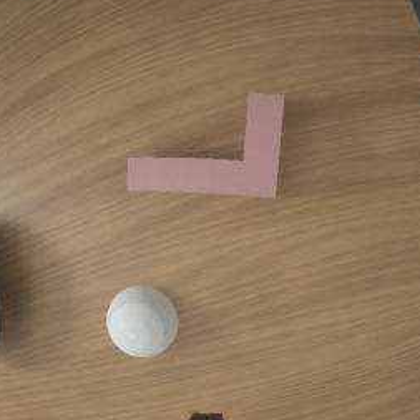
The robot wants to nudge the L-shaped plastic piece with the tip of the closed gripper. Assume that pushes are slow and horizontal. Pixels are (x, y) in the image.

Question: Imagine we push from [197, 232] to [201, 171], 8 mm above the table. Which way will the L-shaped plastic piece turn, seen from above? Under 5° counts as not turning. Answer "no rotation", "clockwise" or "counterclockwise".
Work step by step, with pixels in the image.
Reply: In the image, it goes mostly up.
The center of mass is at [222, 161].
The push's line passes left of the center of mass.
Pushing up, left of the center of mass, turns it clockwise.
Answer: clockwise
